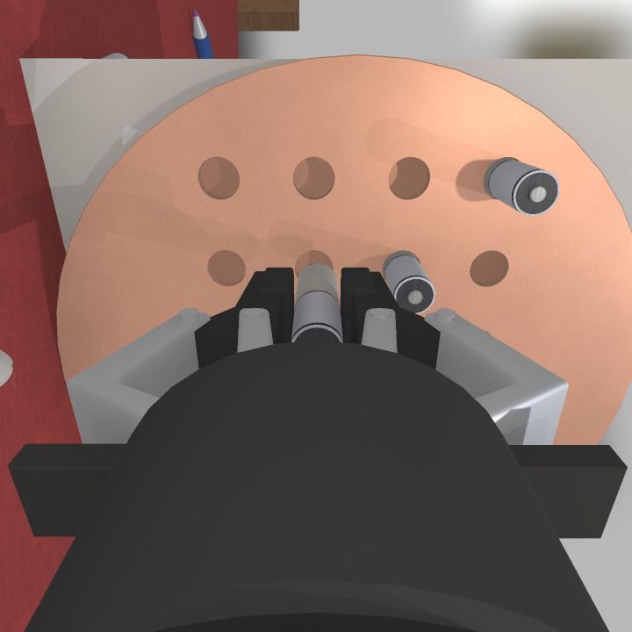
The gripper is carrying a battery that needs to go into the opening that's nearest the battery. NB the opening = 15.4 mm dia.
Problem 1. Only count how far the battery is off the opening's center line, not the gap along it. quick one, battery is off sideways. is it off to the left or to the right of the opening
to the right
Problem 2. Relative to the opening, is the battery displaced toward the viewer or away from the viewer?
Toward the viewer
